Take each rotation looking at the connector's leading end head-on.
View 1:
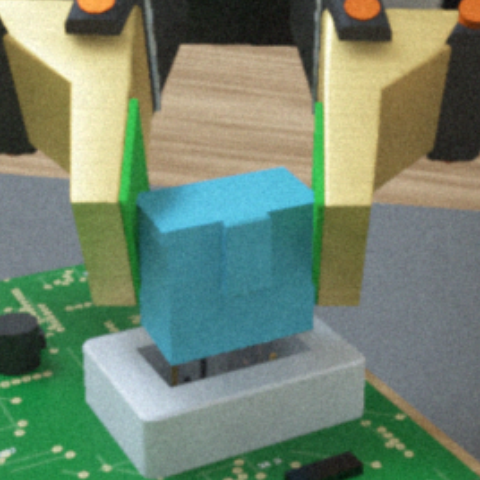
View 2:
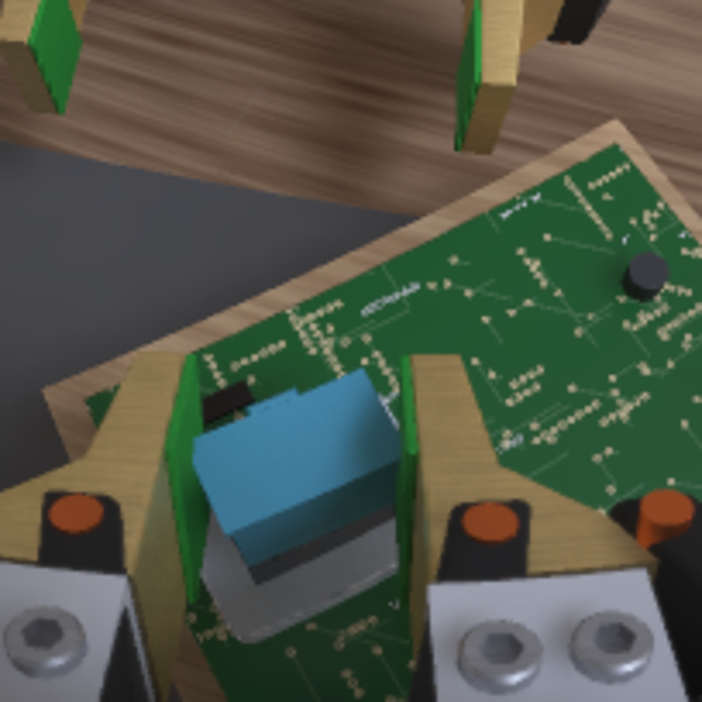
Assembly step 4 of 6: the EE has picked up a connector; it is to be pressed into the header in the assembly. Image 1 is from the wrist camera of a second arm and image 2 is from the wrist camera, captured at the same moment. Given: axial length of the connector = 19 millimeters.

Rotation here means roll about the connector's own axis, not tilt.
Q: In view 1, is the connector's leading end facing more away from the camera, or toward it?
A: Away

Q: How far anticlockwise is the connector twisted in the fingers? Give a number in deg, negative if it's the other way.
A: -26
